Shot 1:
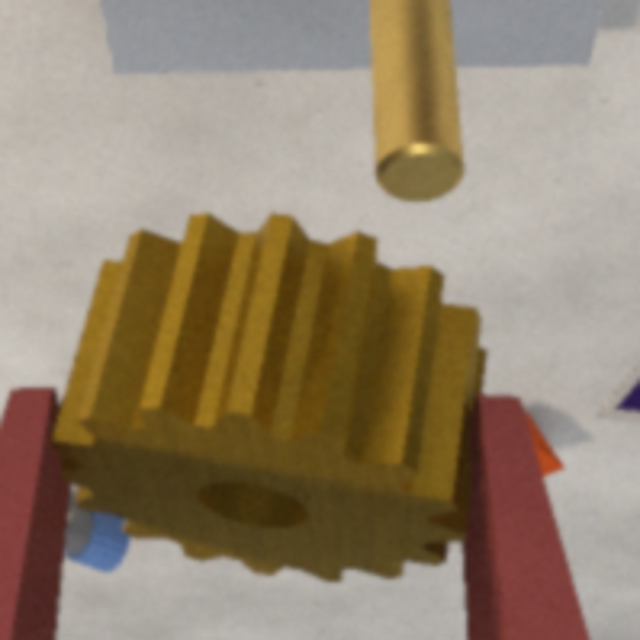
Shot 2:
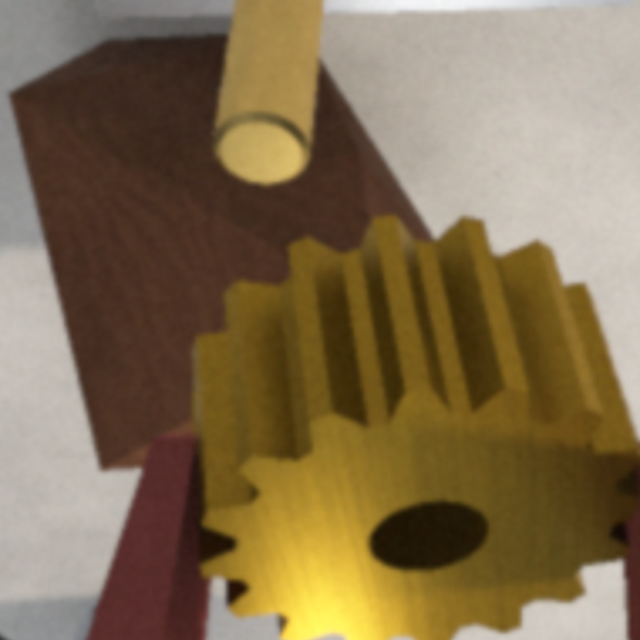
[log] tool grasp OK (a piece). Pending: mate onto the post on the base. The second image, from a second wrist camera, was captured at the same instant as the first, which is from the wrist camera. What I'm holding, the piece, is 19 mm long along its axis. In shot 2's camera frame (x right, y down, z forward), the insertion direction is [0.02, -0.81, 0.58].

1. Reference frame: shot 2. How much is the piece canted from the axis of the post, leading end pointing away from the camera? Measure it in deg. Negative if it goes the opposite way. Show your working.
Leading end at (397, 369)
10 mm back along its center line: (413, 452)
If it were straight, that would be at (395, 458)
The difference has a component of 5.5 px toward the camera
At about 6.21 px/mm, that's 5.5 / 6.21 = 0.9 mm
Its tail end leans asin(0.9 / 10) = 5° that way, so its leading end points away from the camera
Final answer: 5

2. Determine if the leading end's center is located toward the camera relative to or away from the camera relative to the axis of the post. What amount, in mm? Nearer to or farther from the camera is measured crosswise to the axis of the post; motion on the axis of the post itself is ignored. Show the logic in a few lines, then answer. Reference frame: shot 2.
Shot 2: leading end at (397, 369), post at (261, 153)
Shot 1: leading end at (289, 327), post at (420, 178)
Let g be the gap along the axis, d the offset away from shot 2's camera, and s the offset to the right in shot 2
s ≈ 15.0 mm
In shot 2 it looks 18.1 mm out along the axis: 0.7 g + 0.72 d - 0.06 s = 18.1
In shot 1 it looks 13.6 mm out along the axis: 0.76 g - 0.63 d - 0.16 s = 13.6
Solving: g = 23.8 mm, d = 3.3 mm
Final answer: Away, 3.3 mm

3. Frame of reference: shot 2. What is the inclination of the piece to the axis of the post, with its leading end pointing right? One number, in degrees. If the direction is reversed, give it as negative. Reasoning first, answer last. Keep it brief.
Leading end at (397, 369)
10 mm back along its center line: (413, 452)
If it were straight, that would be at (395, 458)
The difference has a component of 17.1 px right
At about 11.11 px/mm, that's 17.1 / 11.11 = 1.5 mm
Its tail end leans asin(1.5 / 10) = 9° that way, so its leading end points left
Final answer: -9

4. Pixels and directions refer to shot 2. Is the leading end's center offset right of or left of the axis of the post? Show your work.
Leading end at (397, 369), post at (261, 153)
Gap along the axis ≈ 23.7 mm
Pushed straight on, it lands at (403, 189)
Its miss has a component of 144.9 px right
Scale that way ≈ 9.69 px/mm
Offset = 144.9 / 9.69 = 15.0 mm
Final answer: Right

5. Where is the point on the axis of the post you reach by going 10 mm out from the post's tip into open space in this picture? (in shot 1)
(424, 249)

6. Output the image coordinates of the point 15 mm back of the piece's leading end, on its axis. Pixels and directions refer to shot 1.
(261, 463)

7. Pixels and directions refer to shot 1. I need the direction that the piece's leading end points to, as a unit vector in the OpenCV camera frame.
[0.19, -0.87, 0.46]

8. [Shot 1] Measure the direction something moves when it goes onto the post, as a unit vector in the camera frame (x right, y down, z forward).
[0.03, -0.84, 0.53]

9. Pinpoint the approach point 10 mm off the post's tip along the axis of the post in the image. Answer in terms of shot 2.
(252, 225)

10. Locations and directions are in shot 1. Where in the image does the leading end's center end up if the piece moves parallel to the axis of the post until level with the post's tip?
(291, 147)

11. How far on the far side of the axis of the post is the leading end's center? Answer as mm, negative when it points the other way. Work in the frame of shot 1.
-6.1

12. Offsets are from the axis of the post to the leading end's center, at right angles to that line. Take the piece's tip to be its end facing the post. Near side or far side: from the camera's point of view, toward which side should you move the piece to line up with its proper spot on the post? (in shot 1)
Far side
